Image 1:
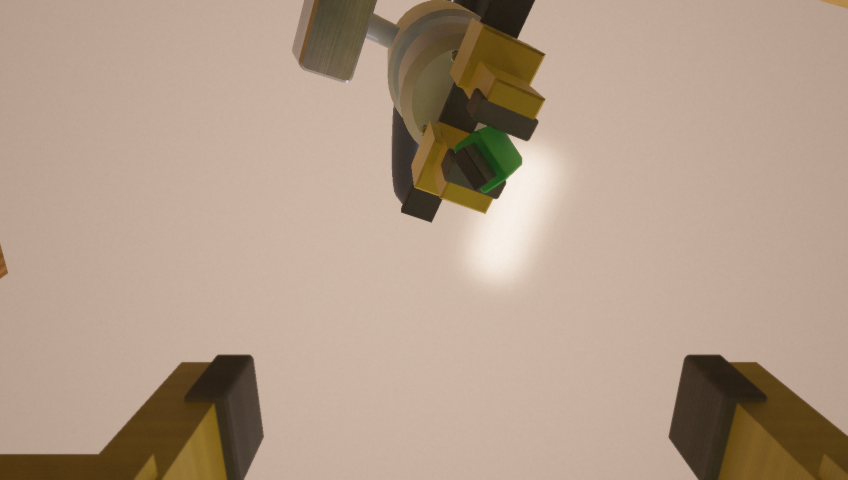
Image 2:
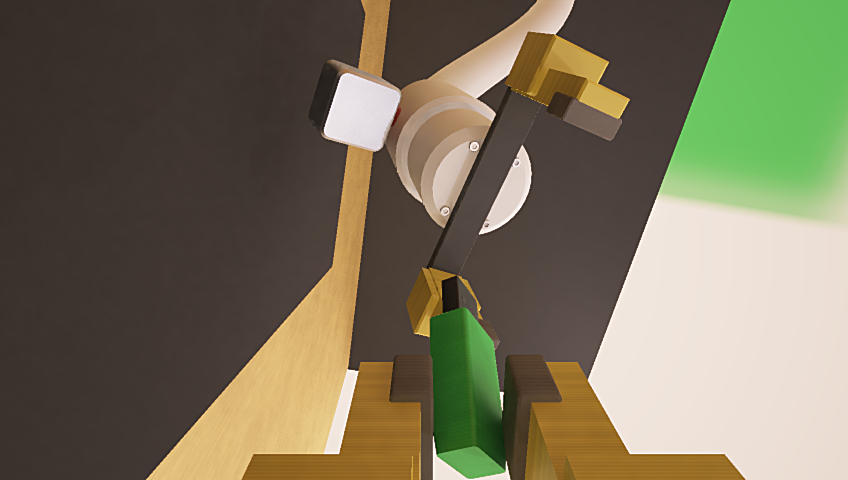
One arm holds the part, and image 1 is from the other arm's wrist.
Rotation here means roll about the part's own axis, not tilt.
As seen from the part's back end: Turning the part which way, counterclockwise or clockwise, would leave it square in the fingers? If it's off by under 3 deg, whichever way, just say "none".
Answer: Clockwise
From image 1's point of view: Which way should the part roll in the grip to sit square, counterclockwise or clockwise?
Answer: Counterclockwise
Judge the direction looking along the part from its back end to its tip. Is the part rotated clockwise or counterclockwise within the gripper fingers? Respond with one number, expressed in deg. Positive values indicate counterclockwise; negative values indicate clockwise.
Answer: 29
